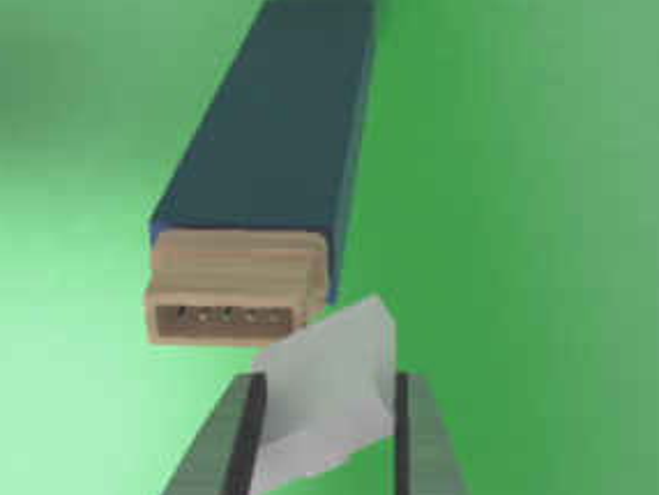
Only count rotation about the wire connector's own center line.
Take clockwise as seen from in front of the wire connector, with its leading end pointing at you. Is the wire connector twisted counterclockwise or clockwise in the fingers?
clockwise

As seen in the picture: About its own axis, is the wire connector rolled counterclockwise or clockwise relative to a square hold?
counterclockwise

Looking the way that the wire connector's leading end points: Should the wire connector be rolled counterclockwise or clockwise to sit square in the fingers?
clockwise

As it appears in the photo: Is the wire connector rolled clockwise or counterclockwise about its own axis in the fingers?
counterclockwise
